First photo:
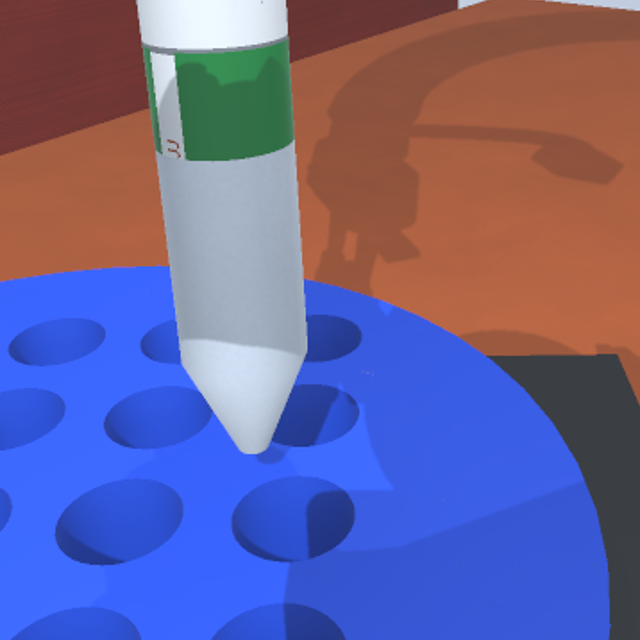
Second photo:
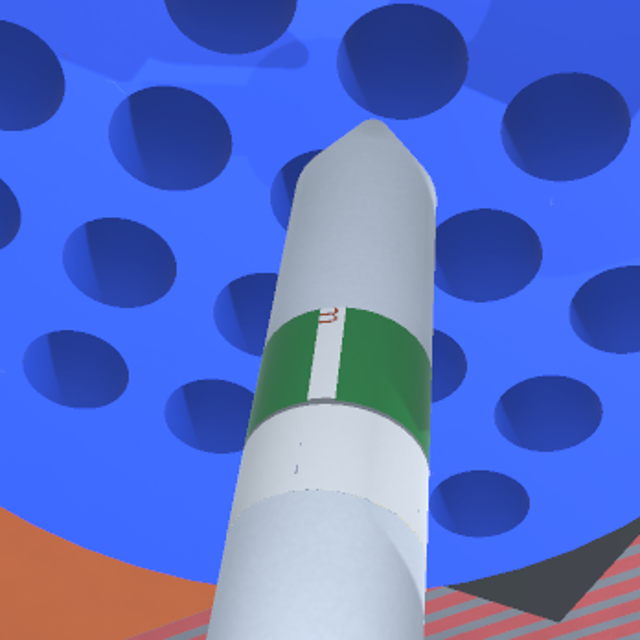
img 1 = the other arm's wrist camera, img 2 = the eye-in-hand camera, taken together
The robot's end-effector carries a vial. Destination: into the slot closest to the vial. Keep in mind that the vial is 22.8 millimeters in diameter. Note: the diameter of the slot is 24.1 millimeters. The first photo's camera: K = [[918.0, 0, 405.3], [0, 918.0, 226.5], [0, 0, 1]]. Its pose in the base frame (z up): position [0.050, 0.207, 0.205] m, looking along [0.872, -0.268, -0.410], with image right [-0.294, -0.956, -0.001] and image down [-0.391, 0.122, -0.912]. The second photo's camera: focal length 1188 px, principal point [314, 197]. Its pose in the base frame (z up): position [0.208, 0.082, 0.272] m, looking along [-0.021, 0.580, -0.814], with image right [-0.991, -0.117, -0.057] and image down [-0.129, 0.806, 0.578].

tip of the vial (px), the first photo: [253, 445]
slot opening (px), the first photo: [293, 516]
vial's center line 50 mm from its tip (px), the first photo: [230, 198]
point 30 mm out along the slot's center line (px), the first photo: [285, 386]
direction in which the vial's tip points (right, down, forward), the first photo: [0.02, 0.93, 0.37]
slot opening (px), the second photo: [402, 63]
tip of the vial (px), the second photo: [373, 133]
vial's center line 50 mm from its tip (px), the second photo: [351, 322]
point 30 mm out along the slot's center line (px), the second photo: [402, 153]
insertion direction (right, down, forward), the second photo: [0.06, -0.58, 0.81]
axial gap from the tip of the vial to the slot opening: 15.3 mm
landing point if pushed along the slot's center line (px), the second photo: [374, 88]
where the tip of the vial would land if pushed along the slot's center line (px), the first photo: [259, 508]
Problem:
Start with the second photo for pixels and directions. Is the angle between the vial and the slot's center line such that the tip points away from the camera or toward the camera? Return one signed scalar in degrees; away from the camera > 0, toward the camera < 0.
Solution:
0
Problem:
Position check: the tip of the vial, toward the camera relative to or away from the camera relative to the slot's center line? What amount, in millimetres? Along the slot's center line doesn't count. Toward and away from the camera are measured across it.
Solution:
away, 5.4 mm
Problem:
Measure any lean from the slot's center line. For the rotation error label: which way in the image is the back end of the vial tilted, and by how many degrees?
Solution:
Left, 2°
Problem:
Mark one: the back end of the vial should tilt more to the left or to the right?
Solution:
right
